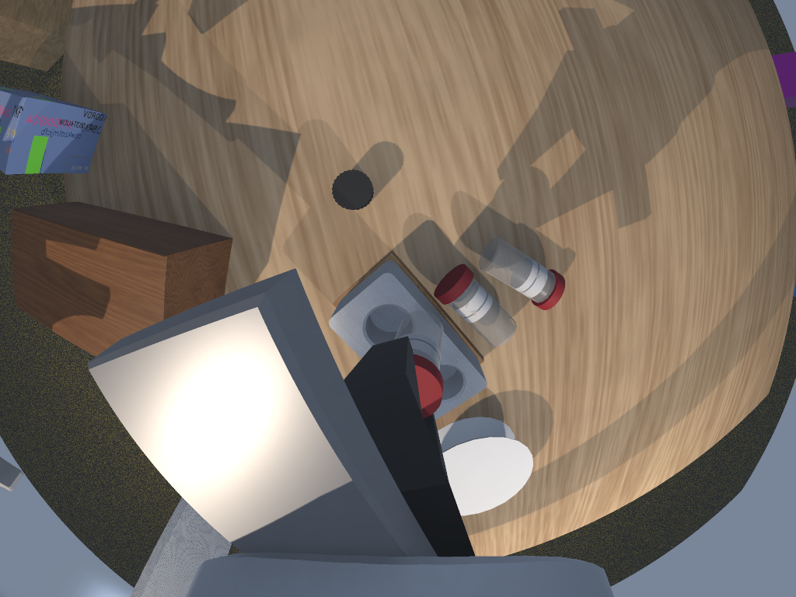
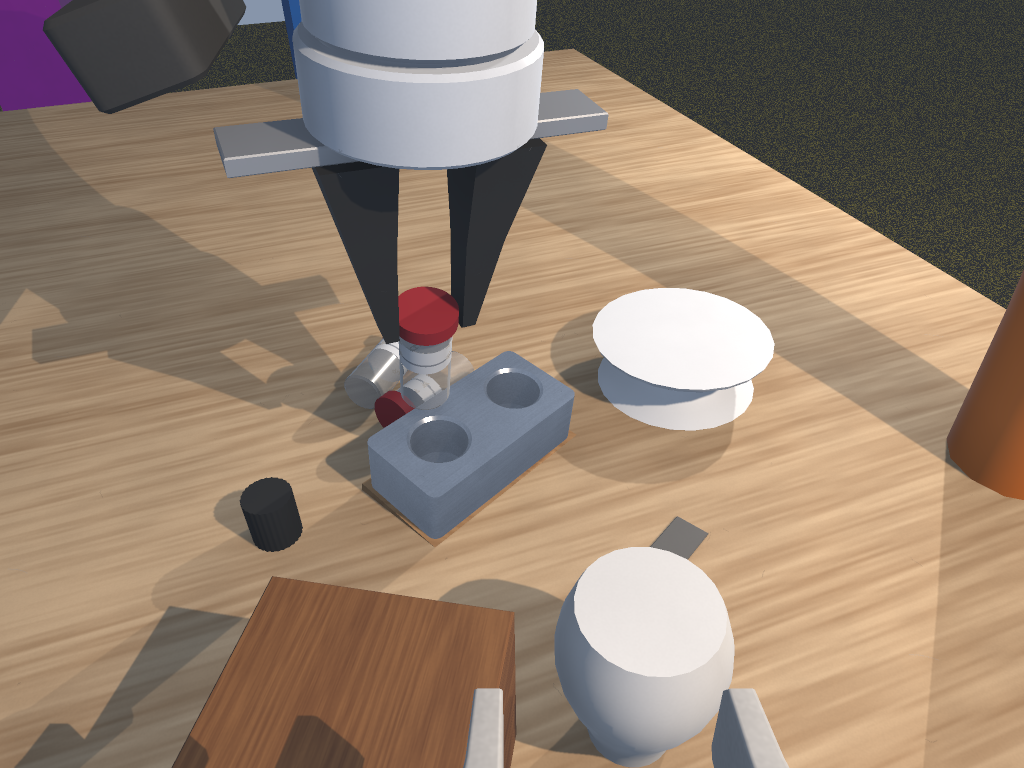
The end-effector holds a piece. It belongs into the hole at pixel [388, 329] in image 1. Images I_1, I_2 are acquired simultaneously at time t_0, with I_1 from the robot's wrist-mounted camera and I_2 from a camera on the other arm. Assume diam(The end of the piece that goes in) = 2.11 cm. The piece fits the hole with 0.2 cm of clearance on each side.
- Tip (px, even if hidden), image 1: (421, 329)
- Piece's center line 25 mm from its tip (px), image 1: (415, 356)
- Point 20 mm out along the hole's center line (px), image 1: (386, 347)
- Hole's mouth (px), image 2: (439, 438)
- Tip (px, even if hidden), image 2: (425, 391)
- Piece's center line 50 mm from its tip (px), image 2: (425, 310)
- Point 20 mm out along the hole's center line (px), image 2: (439, 404)
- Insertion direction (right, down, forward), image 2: [-0.06, 0.74, 0.67]
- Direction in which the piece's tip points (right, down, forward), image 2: [-0.10, 0.63, 0.77]
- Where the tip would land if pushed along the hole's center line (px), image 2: (425, 411)
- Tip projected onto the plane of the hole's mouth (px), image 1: (420, 319)
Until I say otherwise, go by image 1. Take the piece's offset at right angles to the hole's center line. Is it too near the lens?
Yes
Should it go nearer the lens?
No
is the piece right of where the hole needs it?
yes
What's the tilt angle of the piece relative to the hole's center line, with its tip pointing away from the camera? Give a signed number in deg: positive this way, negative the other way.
-1
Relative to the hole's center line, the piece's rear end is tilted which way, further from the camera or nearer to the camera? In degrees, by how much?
Further, 1 degree
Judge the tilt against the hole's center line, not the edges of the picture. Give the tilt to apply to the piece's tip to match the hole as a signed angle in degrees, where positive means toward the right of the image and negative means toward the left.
-9°
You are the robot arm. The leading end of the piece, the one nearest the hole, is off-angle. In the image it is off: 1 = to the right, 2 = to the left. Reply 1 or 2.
1
